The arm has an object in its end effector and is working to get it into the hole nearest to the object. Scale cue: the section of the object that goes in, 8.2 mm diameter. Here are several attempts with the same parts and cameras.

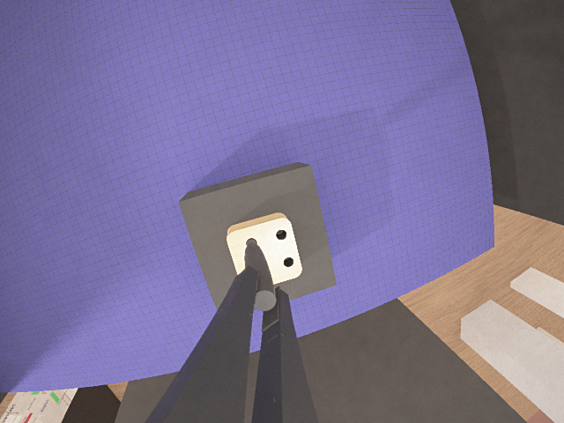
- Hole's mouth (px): [251, 243]

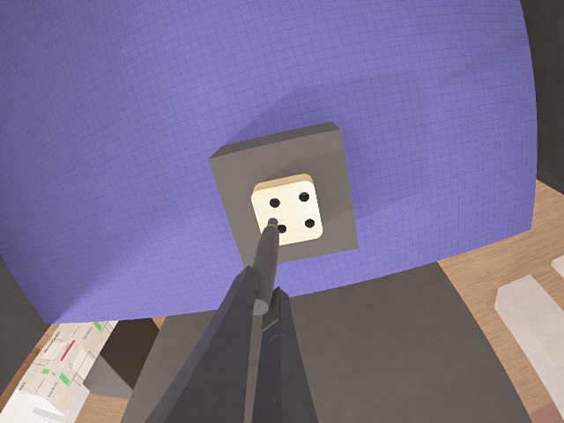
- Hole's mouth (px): [274, 202]
